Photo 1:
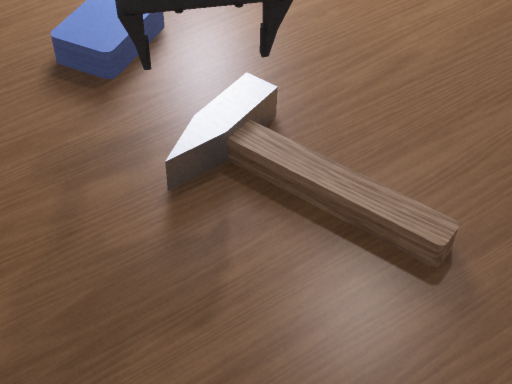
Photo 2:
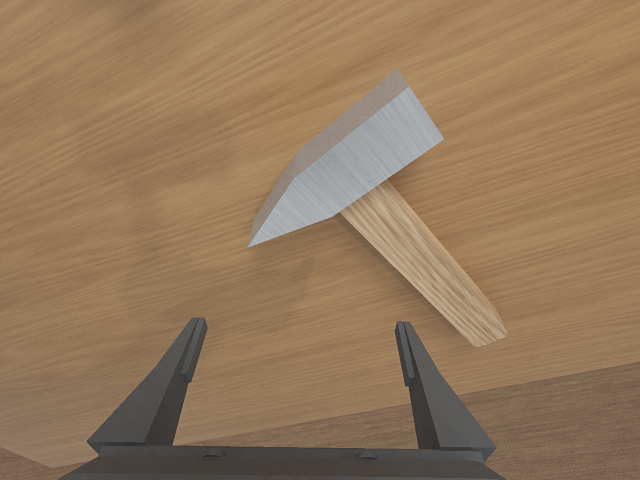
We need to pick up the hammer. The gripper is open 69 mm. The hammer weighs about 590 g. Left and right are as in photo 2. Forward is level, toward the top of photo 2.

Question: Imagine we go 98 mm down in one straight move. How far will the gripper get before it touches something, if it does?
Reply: About 72 mm
